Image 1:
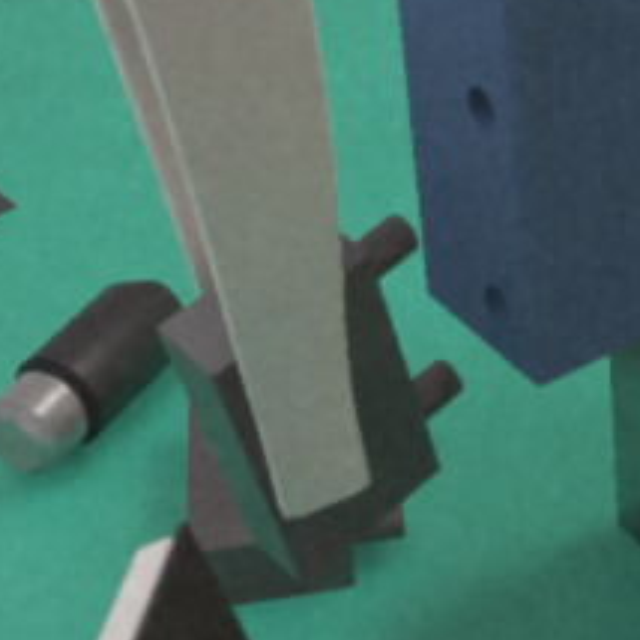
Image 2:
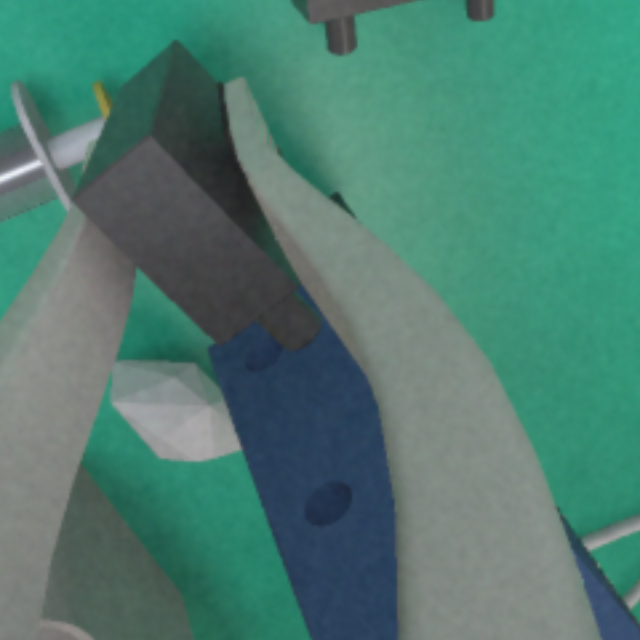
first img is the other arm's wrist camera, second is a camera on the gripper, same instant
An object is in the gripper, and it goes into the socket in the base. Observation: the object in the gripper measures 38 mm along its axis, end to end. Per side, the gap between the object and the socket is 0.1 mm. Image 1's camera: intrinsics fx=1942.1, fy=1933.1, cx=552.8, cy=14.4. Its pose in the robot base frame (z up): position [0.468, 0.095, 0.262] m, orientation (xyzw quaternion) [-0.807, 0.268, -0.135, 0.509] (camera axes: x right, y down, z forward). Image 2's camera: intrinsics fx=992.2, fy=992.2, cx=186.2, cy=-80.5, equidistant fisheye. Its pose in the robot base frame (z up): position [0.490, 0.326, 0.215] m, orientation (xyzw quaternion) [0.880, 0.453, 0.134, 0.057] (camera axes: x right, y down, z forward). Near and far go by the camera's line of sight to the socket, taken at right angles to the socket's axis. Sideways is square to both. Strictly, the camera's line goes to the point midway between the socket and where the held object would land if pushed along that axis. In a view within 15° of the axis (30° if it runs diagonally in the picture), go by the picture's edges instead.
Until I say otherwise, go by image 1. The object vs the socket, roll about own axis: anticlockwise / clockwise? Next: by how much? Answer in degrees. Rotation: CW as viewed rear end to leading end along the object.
clockwise, 7 degrees
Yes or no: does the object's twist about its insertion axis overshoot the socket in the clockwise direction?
Yes
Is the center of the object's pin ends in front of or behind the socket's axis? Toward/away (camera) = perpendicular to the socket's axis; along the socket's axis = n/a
behind
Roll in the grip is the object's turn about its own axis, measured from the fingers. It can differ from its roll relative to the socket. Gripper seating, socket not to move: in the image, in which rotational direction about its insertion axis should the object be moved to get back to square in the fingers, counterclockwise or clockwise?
Counterclockwise
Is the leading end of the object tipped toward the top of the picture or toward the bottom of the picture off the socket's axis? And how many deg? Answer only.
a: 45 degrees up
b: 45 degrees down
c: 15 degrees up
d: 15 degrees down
c
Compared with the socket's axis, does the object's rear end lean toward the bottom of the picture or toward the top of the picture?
down
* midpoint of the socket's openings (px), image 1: [489, 209]
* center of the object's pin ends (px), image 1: [429, 304]
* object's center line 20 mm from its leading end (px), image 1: [328, 386]
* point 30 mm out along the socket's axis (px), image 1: [304, 285]
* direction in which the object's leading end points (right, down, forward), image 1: [0.71, -0.54, 0.45]
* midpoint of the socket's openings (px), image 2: [292, 422]
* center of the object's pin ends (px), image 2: [300, 281]
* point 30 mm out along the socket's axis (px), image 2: [171, 296]
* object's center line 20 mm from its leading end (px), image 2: [213, 192]
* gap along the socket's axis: 5 mm
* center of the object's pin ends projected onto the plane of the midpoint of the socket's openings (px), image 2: [316, 301]
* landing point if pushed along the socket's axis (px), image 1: [458, 291]
